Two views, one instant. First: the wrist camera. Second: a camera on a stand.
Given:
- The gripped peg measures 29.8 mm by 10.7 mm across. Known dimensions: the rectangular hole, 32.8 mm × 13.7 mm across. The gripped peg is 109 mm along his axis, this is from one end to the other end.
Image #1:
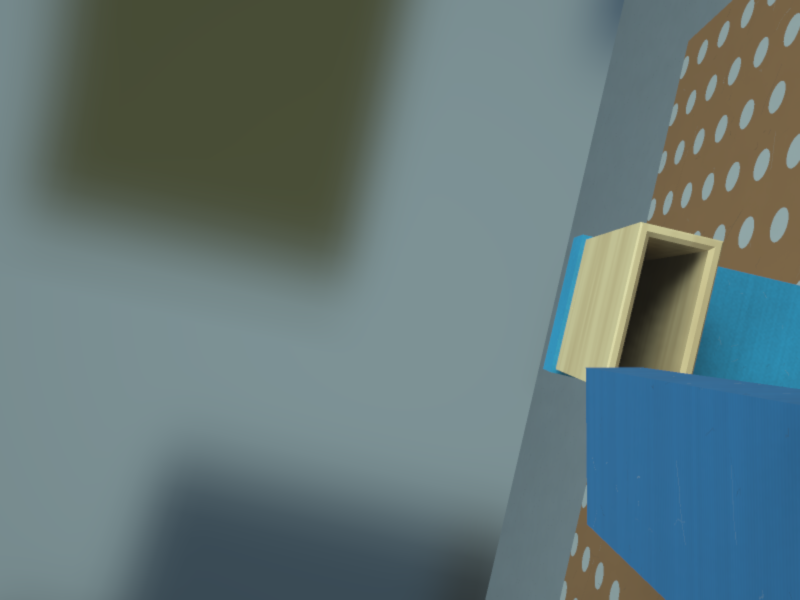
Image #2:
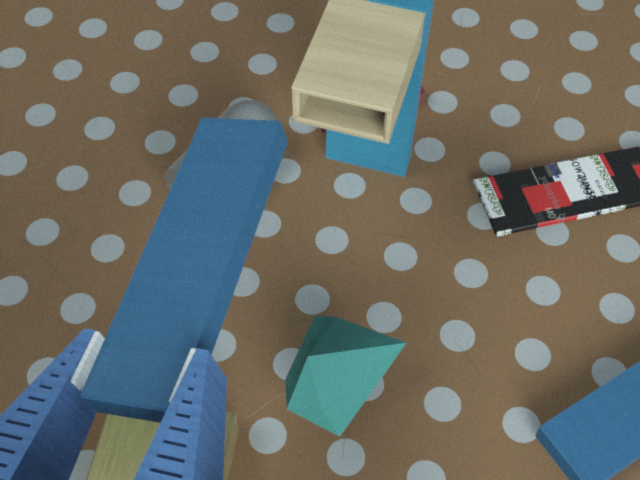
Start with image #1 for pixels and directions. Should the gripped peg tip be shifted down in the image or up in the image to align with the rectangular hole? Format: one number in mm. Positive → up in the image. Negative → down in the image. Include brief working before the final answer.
Tip at [613, 445], rectangular hole at [663, 315]
Gap along the axis ≈ 25.0 mm
Pushed straight in, it lands at [583, 425]
Its miss has a component of 128.7 px down in the image
Scale that way ≈ 4.49 px/mm
Offset = 128.7 / 4.49 = 28.7 mm
So: 28.7

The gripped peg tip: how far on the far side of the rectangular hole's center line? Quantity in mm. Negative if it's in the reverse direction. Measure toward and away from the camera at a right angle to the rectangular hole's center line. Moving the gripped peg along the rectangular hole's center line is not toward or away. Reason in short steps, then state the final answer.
Image #1: tip at [613, 445], rectangular hole at [663, 315]
Image #2: tip at [245, 128], rectangular hole at [340, 116]
Let g be the gap along the axis, d the offset away from image #1's camera, and s the offset downward in image #1
s ≈ 28.6 mm
In image #1 it looks -7.9 mm out along the axis: 0.31 g + 0.92 d - 0.23 s = -7.9
In image #2 it looks 15.7 mm out along the axis: 0.77 g + 0.63 d + 0.1 s = 15.7
Solving: g = 24.6 mm, d = -9.7 mm
So: -9.7

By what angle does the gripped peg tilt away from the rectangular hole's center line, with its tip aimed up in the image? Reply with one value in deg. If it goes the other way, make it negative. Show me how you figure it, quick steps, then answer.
Tip at [613, 445]
50 mm back along its center line: [718, 497]
If it were straight, that would be at [714, 512]
The difference has a component of 15.1 px up in the image
At about 7.63 px/mm, that's 15.1 / 7.63 = 2.0 mm
Its tail end leans asin(2.0 / 50) = 2° that way, so its tip points down in the image
So: -2

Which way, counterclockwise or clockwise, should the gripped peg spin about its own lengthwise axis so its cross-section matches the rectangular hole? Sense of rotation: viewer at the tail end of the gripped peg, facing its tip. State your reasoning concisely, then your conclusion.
Across its tip, its midline runs from [612, 370] to [614, 519]
Matched to the rectangular hole, that would run from [629, 372] to [597, 517]
So it's rolled about 13° counterclockwise
So: clockwise

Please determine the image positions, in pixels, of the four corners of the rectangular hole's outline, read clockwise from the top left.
[650, 236], [710, 250], [676, 393], [616, 379]

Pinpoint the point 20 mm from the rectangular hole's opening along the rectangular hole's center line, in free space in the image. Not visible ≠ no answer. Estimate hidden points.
[696, 316]

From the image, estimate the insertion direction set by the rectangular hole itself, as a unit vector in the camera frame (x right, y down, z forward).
[0.00, 0.00, 1.00]

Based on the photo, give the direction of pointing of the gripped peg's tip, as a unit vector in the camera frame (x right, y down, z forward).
[-0.01, 0.04, 1.00]

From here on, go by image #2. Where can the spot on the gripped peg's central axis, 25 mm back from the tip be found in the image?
[223, 183]

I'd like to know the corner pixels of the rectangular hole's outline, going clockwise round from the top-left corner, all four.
[298, 94], [384, 114], [382, 138], [298, 118]

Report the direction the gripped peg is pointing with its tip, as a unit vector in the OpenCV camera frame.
[0.25, -0.81, 0.53]

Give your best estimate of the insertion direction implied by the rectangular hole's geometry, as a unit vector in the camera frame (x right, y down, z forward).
[0.29, -0.80, 0.52]

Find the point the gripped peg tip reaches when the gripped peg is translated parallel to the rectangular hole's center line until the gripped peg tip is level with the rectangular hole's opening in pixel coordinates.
[268, 78]

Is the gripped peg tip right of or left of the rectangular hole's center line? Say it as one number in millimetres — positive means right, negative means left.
-30.1

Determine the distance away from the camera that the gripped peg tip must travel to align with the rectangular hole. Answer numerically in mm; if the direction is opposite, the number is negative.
3.7
